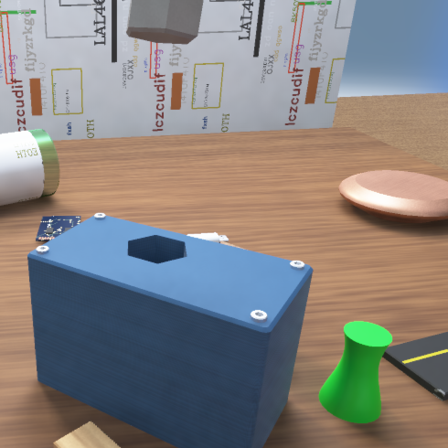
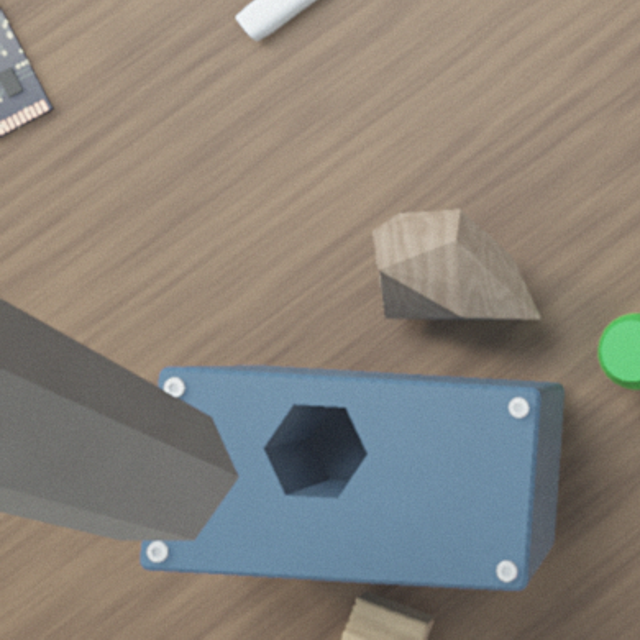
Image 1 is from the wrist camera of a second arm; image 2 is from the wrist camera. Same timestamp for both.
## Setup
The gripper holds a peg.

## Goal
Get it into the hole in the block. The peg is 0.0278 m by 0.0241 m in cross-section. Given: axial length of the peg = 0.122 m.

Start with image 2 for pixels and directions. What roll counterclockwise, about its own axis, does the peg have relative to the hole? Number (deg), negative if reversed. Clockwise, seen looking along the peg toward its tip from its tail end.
4

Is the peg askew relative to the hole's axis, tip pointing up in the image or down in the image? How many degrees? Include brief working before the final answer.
Tip at (170, 478)
50 mm back along its center line: (41, 428)
If it were straight, that would be at (26, 512)
The difference has a component of 79.1 px up in the image
At about 6.47 px/mm, that's 79.1 / 6.47 = 12.2 mm
Its tail end leans asin(12.2 / 50) = 14° that way, so its tip points down in the image
Answer: Down, 14°

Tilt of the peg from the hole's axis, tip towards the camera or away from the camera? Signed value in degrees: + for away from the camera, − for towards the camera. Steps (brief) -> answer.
Tip at (170, 478)
50 mm back along its center line: (41, 428)
If it were straight, that would be at (26, 512)
The difference has a component of 24.4 px towards the camera
At about 6.61 px/mm, that's 24.4 / 6.61 = 3.7 mm
Its tail end leans asin(3.7 / 50) = 4° that way, so its tip points away from the camera
Answer: 4

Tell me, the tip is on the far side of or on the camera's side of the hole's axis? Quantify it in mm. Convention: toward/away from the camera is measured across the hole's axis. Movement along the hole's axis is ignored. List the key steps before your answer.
Image 2: tip at (170, 478), hole at (315, 451)
Image 1: tip at (160, 38), hole at (156, 248)
Let g be the gap along the axis, d the offset away from image 2's camera, and s the offset downward in image 2
s ≈ -1.9 mm
In image 2 it looks 27.4 mm out along the axis: 0.31 g + 0.95 d + 0.01 s = 27.4
In image 1 it looks 75.1 mm out along the axis: 0.9 g + 0.08 d - 0.43 s = 75.1
Solving: g = 82.4 mm, d = 2.0 mm
Answer: Far side, 2.0 mm

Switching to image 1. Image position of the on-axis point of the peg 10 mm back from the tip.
(164, 7)

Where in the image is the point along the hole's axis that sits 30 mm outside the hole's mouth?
(159, 180)

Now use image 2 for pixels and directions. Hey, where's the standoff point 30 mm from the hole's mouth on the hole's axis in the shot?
(276, 461)

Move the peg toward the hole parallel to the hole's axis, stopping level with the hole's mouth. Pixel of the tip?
(305, 446)

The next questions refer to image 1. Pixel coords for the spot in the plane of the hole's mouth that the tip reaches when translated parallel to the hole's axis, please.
(152, 245)

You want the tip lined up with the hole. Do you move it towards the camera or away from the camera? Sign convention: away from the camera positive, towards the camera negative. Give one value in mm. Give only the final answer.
-2.3
